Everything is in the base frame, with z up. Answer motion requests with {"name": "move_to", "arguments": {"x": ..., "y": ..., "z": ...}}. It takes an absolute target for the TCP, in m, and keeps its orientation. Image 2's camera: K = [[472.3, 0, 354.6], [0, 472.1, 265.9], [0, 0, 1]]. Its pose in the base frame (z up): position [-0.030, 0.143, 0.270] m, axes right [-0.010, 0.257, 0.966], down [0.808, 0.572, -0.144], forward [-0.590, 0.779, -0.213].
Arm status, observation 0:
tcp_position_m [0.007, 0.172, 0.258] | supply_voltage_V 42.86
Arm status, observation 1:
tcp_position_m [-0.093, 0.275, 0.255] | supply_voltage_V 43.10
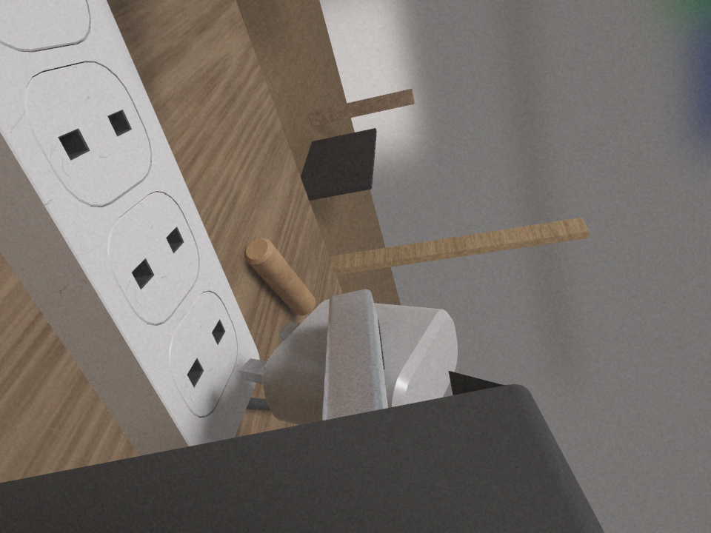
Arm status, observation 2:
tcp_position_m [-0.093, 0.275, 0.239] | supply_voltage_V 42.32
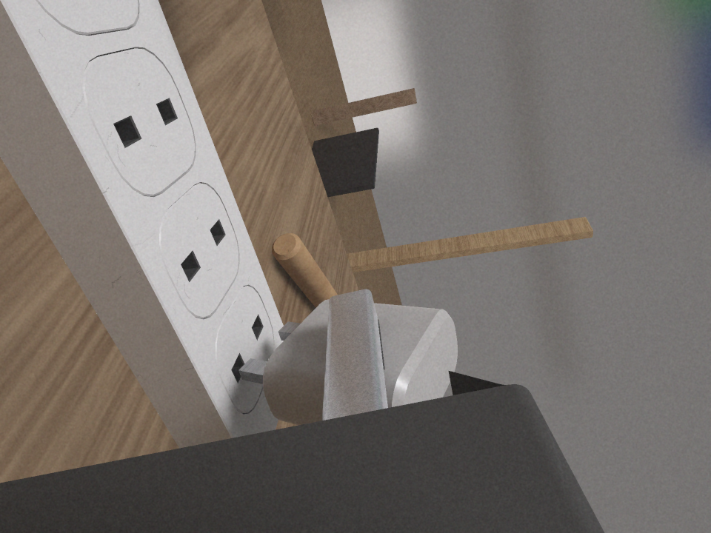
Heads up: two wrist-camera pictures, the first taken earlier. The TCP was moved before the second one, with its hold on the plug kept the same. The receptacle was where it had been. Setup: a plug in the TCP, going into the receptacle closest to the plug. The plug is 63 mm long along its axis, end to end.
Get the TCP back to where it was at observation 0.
{"name": "move_to", "arguments": {"x": 0.007, "y": 0.172, "z": 0.258}}
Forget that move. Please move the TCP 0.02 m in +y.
{"name": "move_to", "arguments": {"x": -0.093, "y": 0.295, "z": 0.239}}
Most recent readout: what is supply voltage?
42.32 V
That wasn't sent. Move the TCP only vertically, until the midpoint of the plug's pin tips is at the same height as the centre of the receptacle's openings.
{"name": "move_to", "arguments": {"x": -0.093, "y": 0.275, "z": 0.233}}
